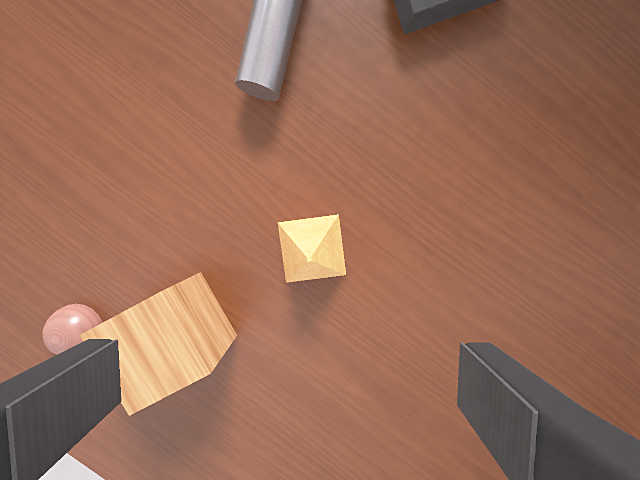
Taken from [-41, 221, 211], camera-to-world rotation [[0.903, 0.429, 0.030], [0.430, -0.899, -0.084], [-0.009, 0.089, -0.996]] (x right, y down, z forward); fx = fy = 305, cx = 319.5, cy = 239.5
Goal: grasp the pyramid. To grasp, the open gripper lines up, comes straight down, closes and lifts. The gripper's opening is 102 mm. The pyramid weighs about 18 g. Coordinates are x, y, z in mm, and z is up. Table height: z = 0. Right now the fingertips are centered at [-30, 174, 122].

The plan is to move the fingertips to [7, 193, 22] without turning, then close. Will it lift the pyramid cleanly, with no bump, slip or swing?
No

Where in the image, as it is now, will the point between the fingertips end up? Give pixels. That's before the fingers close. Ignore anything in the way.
[372, 287]

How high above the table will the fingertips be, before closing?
22 mm

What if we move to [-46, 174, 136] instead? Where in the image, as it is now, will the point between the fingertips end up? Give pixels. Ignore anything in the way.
[225, 373]

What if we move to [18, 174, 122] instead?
[428, 436]

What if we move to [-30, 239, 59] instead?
[358, 191]

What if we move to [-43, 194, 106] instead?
[284, 283]

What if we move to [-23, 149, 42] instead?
[297, 342]

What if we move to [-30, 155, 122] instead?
[263, 424]

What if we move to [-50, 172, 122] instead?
[224, 348]
